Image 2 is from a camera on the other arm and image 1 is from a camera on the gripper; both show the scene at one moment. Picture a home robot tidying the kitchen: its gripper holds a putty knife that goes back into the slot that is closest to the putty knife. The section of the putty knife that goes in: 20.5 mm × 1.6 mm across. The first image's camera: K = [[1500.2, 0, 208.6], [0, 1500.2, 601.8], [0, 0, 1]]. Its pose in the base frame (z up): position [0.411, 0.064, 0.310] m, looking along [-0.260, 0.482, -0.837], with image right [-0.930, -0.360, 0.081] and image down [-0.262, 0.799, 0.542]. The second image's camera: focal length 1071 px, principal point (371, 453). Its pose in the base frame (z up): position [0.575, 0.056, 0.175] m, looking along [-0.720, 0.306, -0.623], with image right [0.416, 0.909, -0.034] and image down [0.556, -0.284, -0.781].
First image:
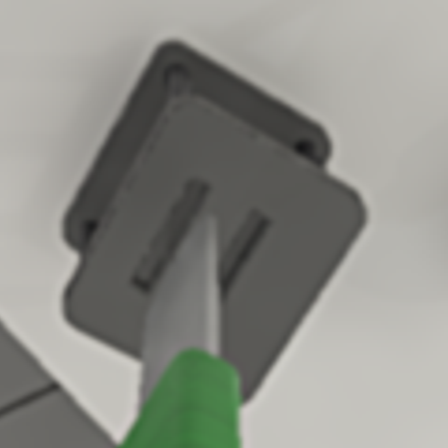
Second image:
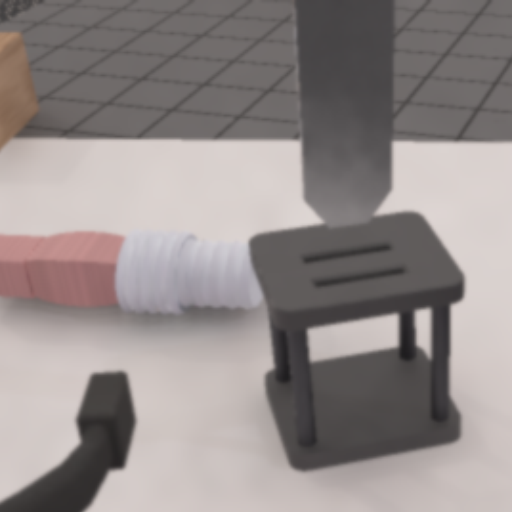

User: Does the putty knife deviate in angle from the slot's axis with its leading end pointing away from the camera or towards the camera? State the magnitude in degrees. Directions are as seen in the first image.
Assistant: away, 3 degrees

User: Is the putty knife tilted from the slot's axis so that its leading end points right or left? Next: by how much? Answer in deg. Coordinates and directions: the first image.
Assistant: right, 4 degrees

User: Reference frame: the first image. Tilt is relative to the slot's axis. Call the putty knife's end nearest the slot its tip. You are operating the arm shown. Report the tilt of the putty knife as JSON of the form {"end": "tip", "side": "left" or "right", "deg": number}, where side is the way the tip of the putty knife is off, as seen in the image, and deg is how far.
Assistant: {"end": "tip", "side": "right", "deg": 4}

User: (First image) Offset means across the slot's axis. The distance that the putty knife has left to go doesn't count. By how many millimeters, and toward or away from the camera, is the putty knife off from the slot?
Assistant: 1.6 mm toward the camera.

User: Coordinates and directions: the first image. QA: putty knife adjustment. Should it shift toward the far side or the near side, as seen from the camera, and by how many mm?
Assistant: Far side, 1.6 mm

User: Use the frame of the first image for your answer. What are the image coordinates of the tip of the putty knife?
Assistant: (181, 253)

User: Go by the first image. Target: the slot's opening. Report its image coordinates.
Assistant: (169, 236)

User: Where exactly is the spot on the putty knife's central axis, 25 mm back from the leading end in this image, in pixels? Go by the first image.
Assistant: (178, 302)

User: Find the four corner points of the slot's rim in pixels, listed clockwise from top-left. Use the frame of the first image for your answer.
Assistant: (193, 178), (209, 187), (147, 292), (131, 284)

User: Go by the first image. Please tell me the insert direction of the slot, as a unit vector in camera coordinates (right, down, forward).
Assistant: [-0.08, -0.54, 0.84]

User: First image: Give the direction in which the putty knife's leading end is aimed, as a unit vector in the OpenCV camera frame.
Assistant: [0.00, -0.51, 0.86]

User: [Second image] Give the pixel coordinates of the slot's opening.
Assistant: (360, 275)

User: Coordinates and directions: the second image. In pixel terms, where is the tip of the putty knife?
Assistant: (348, 224)

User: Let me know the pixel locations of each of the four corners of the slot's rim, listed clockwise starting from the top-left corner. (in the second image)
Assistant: (313, 279), (402, 265), (406, 271), (316, 286)

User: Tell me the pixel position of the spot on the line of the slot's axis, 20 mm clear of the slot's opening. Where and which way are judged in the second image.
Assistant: (356, 198)

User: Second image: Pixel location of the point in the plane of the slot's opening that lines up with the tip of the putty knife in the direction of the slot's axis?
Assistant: (351, 276)

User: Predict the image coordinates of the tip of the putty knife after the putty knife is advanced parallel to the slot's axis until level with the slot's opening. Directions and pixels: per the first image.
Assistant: (176, 226)
